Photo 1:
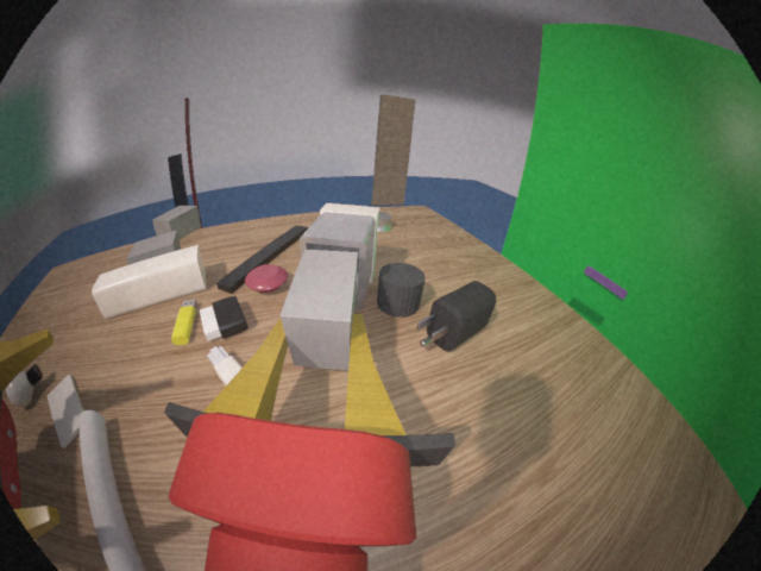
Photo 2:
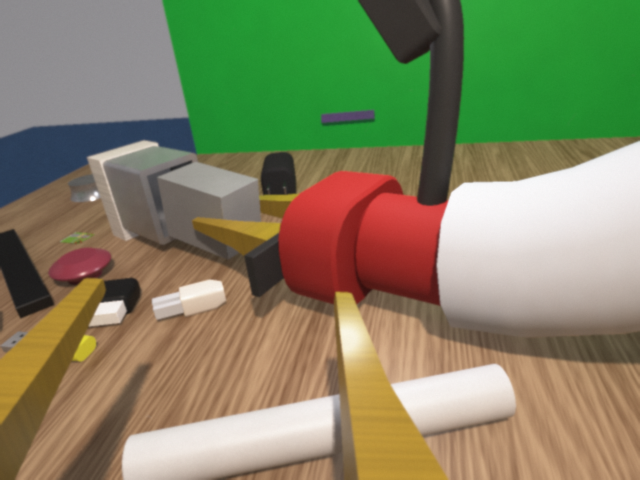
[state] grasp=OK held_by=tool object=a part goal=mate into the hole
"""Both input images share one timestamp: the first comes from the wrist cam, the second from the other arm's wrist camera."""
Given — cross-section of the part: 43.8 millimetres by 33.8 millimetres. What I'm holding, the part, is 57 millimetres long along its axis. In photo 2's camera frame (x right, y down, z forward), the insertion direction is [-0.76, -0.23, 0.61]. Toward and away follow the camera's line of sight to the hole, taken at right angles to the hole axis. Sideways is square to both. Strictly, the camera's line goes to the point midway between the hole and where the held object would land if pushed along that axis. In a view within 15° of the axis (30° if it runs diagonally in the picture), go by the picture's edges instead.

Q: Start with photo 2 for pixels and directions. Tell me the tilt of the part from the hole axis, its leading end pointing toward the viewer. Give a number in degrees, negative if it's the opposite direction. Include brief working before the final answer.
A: If it were straight, the part would be seen about 35° from end-on
It's seen about 44° from end-on
Its rear end leans 44 - 35 = 9° away from the viewer, so its leading end points toward the viewer
So: 9
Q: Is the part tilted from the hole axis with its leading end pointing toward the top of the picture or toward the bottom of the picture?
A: up
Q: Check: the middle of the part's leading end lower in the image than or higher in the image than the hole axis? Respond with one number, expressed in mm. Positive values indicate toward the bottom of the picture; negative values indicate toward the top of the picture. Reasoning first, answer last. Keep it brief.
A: Leading end at (182, 198), hole at (178, 198)
Gap along the axis ≈ 4.3 mm
Pushed straight in, it lands at (178, 197)
Its miss has a component of 1.5 px toward the top of the picture
Scale that way ≈ 1.41 px/mm
Offset = 1.5 / 1.41 = 1.1 mm
So: -1.1
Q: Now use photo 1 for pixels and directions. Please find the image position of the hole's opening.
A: (332, 275)
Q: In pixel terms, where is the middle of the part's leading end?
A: (331, 277)
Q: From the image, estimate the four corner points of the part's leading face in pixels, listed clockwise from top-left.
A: (304, 249), (357, 252), (355, 302), (310, 299)
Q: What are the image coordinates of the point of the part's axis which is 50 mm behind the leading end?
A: (320, 335)
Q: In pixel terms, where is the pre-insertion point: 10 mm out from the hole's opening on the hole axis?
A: (328, 283)
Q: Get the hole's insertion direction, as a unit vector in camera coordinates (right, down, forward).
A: [0.09, -0.55, 0.83]
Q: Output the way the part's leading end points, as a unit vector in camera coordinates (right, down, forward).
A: [-0.01, -0.65, 0.76]
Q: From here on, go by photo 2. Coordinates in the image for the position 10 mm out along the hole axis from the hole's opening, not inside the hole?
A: (186, 201)
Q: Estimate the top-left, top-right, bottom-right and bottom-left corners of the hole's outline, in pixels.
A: (146, 175), (191, 159), (205, 218), (164, 238)
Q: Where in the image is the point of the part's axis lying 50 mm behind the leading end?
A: (234, 216)
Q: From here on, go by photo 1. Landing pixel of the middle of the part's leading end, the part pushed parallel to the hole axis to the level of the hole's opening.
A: (333, 274)
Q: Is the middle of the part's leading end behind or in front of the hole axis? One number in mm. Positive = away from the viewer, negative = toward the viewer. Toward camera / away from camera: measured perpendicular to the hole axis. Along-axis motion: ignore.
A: -1.1
